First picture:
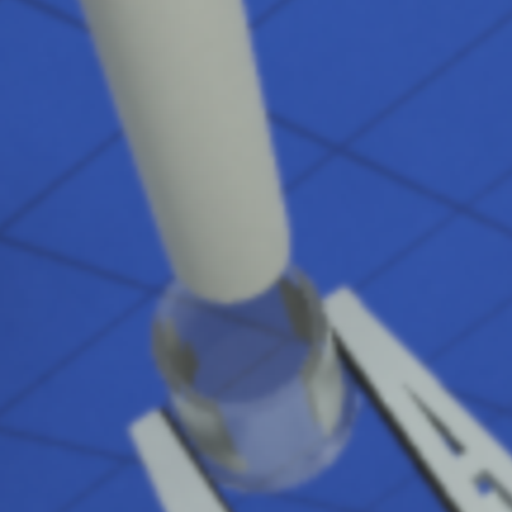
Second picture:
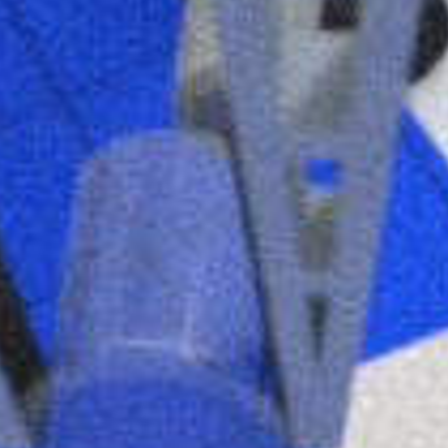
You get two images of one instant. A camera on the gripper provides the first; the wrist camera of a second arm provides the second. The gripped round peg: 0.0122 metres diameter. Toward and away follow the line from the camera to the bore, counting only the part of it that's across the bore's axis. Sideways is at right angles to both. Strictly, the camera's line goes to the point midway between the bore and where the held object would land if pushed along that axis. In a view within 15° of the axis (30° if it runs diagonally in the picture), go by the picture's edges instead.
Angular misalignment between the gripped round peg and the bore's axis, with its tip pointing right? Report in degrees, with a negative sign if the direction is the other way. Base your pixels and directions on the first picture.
-1

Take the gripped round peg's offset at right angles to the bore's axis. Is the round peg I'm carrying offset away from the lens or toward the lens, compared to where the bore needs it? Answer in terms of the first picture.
It's offset away from the lens.

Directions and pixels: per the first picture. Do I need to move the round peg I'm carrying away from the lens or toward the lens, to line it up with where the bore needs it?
I need to move it toward the lens.

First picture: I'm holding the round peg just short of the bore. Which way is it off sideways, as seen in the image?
Right.

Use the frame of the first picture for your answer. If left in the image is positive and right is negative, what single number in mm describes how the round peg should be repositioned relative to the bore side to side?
+2 mm

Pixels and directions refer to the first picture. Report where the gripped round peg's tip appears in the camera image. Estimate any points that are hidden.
[230, 250]

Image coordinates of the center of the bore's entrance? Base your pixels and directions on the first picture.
[239, 332]

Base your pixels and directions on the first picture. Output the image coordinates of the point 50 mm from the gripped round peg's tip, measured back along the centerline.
[168, 23]

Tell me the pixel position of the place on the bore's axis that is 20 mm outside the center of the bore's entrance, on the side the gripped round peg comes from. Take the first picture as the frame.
[215, 263]

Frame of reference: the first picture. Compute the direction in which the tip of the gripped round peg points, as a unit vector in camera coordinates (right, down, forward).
[-0.02, 0.41, 0.91]

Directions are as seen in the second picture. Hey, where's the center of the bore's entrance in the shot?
[188, 205]

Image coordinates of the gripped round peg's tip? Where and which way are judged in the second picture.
[237, 127]

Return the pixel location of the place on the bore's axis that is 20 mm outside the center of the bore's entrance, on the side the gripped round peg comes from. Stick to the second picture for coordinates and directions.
[209, 31]

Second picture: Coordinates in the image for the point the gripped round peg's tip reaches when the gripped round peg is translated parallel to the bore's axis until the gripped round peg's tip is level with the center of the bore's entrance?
[225, 233]

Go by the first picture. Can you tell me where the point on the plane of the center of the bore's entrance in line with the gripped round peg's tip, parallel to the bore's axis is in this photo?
[244, 291]
